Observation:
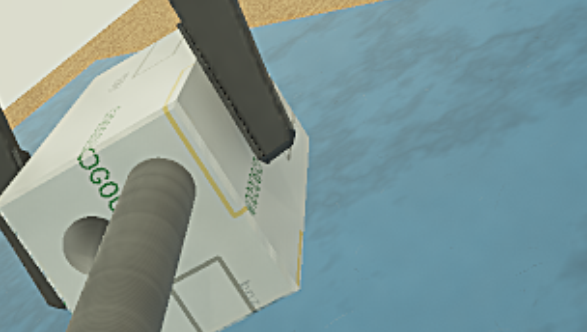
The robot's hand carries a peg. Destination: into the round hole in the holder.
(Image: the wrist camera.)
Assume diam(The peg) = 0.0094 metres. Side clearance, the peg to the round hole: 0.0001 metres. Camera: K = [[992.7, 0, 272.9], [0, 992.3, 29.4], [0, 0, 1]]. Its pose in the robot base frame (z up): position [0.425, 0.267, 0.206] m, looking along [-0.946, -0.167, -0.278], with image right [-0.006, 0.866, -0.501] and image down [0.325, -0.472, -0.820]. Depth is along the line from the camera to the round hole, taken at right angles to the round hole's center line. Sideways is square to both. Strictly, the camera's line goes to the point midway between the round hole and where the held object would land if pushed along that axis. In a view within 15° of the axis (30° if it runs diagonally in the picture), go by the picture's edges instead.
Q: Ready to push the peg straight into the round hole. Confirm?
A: Not yet. Swing the peg's back end 3° left and 6° toward the camera, pivoting on its leading end. Move the peg 4.9 mm left and 17.7 mm away from the camera. Then push it straight in.

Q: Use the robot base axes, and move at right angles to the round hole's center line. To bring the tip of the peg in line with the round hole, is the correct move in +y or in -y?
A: -y

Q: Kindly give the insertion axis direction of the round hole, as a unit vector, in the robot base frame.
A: [-0.99, 0.00, -0.10]

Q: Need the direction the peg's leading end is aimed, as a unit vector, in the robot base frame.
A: [-1.00, 0.05, -0.01]

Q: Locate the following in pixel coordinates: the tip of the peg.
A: [160, 189]

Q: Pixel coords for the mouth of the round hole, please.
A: [94, 246]

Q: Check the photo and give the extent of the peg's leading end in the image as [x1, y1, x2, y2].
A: [125, 158, 196, 220]

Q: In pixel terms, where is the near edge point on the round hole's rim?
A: [107, 219]

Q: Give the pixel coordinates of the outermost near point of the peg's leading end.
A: [174, 161]

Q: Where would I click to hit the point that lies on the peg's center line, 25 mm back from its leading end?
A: [123, 304]

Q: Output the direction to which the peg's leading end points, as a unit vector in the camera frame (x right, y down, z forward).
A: [0.06, -0.34, 0.94]

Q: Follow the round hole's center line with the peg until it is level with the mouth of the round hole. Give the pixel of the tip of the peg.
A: [173, 158]
